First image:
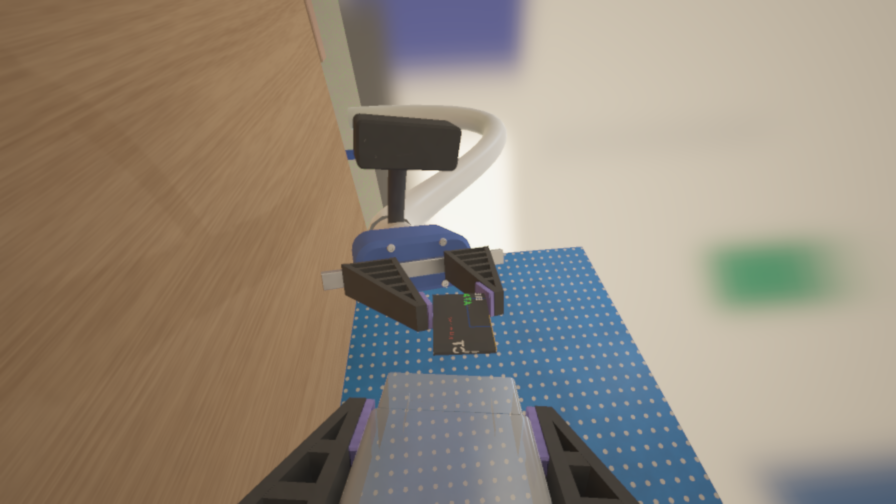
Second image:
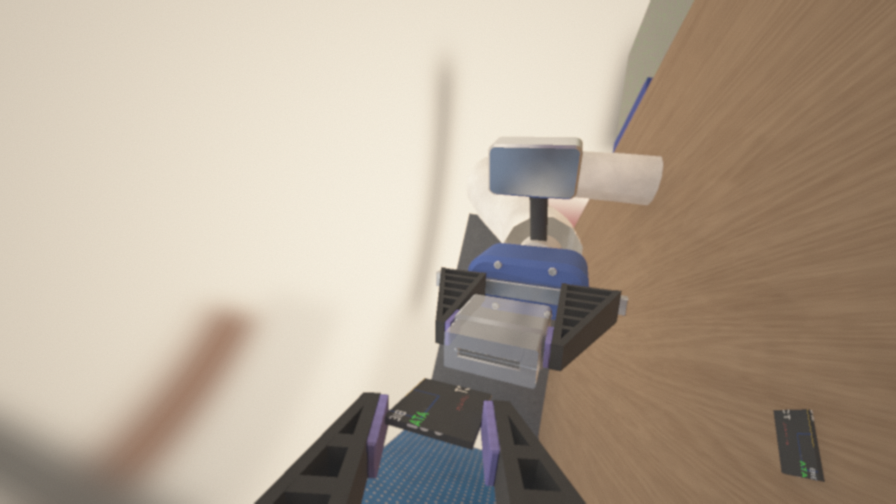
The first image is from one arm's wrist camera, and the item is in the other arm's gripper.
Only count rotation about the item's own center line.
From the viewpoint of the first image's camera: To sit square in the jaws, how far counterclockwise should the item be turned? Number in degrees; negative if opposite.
-4
